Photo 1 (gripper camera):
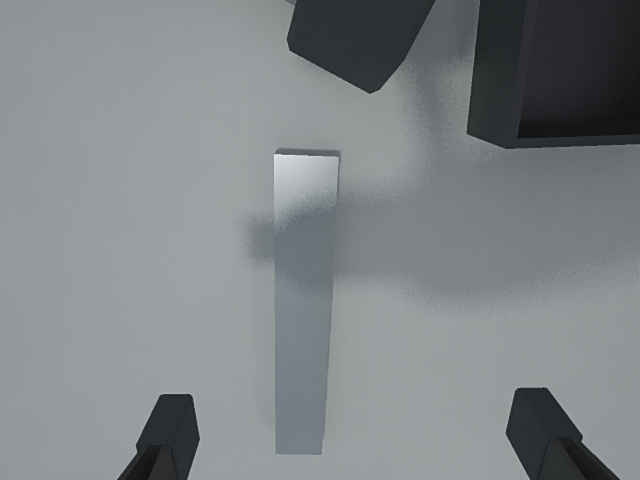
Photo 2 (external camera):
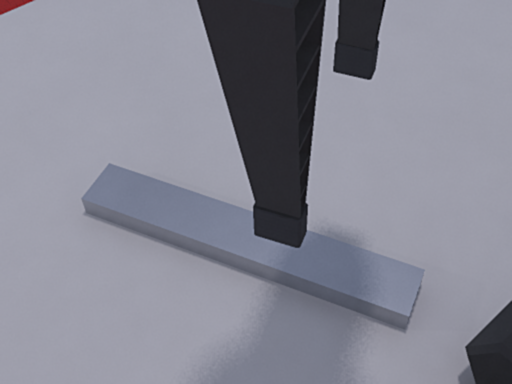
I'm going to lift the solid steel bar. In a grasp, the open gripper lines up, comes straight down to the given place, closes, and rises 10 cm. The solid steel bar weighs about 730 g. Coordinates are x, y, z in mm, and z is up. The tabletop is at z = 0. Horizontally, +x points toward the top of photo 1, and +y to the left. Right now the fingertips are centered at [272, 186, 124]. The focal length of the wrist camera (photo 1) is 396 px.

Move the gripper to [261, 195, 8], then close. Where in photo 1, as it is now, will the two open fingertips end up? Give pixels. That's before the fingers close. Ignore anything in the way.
[239, 270] and [398, 268]

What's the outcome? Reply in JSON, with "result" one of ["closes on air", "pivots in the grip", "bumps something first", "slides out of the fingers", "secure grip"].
{"result": "pivots in the grip"}
